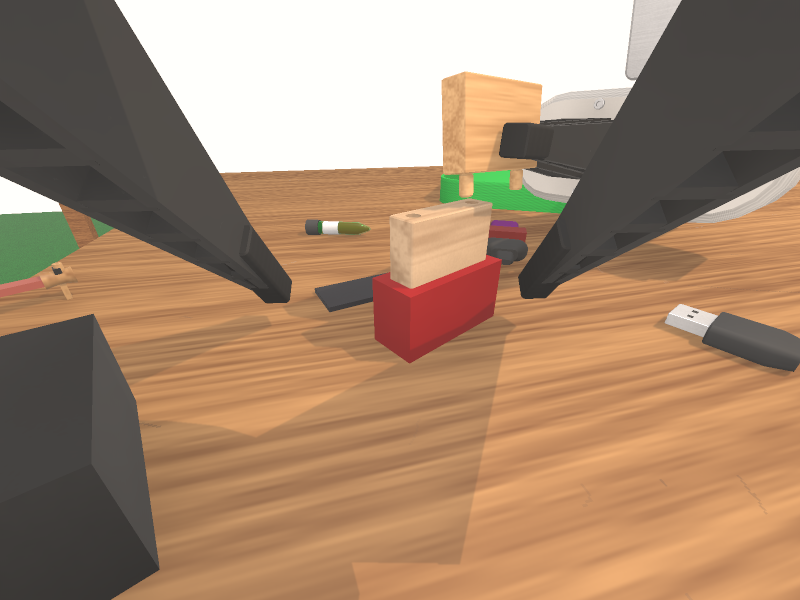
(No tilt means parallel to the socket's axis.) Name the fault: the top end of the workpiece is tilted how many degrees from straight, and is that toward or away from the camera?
7 degrees away from the camera

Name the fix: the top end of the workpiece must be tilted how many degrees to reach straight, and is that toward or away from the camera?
7 degrees toward the camera

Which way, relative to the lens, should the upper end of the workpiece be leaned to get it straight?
Toward the lens

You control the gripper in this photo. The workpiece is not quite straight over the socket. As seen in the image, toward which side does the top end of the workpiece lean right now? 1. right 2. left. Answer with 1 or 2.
2

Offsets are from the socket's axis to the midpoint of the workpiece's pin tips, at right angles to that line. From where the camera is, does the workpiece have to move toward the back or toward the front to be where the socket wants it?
front

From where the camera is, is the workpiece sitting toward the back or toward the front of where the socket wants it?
back

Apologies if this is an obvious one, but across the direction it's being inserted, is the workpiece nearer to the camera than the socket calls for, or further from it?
further

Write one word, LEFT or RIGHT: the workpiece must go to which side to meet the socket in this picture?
LEFT

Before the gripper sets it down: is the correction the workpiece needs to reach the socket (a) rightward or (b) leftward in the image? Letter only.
b

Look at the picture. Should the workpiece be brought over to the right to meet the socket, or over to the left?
left
